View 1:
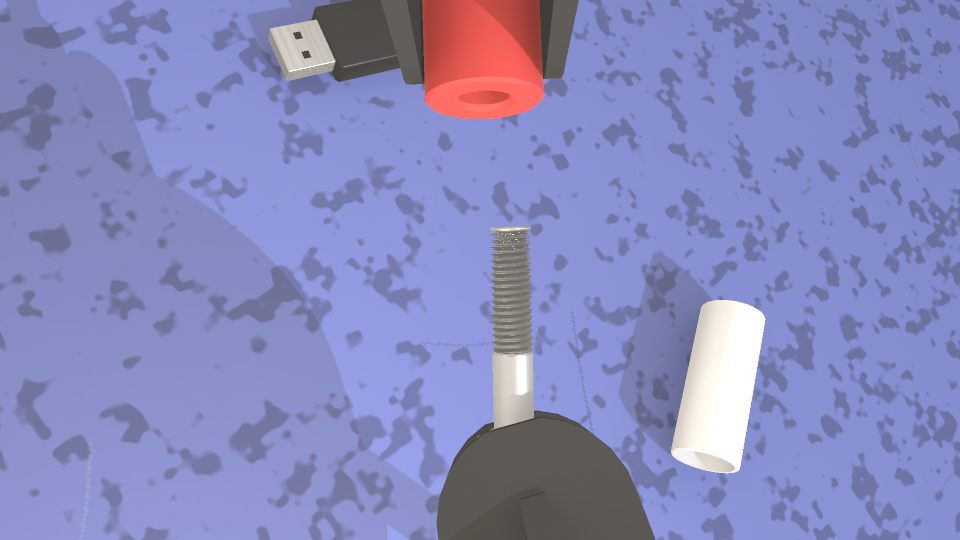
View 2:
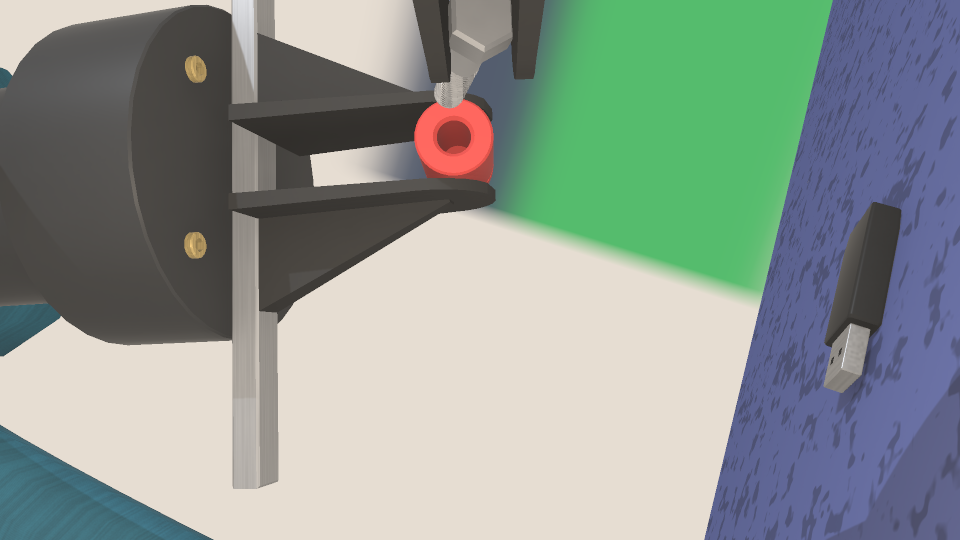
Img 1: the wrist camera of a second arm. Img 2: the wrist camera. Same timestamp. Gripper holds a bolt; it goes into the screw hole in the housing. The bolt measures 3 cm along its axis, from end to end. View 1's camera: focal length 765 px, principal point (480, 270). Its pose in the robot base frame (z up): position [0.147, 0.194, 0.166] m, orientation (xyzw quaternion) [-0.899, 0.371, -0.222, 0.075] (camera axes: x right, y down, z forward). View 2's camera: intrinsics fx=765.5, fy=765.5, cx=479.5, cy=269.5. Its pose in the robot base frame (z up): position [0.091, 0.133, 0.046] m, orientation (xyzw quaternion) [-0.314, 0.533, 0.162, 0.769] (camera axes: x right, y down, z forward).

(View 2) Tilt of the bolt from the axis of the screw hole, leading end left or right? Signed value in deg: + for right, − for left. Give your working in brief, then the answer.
Leading end at (448, 94)
30 mm back along its center line: (483, 15)
If it were straight, that would be at (434, 10)
The difference has a component of 47.6 px right
At about 8.22 px/mm, that's 47.6 / 8.22 = 5.8 mm
Its back end leans asin(5.8 / 30) = 11° that way, so its leading end points left
So: -11
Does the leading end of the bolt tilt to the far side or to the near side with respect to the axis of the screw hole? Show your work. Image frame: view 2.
Leading end at (448, 94)
30 mm back along its center line: (483, 15)
If it were straight, that would be at (434, 10)
The difference has a component of 10.6 px to the near side
At about 7.87 px/mm, that's 10.6 / 7.87 = 1.3 mm
Its back end leans asin(1.3 / 30) = 2° that way, so its leading end points to the far side
So: far side
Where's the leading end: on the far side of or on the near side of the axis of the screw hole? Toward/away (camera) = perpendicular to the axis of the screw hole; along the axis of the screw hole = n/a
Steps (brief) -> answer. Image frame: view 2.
View 2: leading end at (448, 94), screw hole at (453, 136)
View 1: leading end at (510, 226), screw hole at (484, 101)
Let g be the gap along the axis, d the offset away from view 2's camera, and s the offset to the right in view 2
s ≈ 0.4 mm
In view 2 it looks 6.7 mm out along the axis: 0.28 g + 0.96 d = 6.7
In view 1 it looks 14.5 mm out along the axis: 0.95 g - 0.04 d + 0.32 s = 14.5
Solving: g = 15.2 mm, d = 2.5 mm
So: far side
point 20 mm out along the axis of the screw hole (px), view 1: (490, 266)
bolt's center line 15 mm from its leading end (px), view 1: (512, 352)
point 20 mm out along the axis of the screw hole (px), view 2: (447, 99)
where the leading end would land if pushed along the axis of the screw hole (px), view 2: (453, 122)
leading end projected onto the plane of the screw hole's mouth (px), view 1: (505, 100)
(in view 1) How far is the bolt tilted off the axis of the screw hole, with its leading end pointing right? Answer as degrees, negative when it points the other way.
1
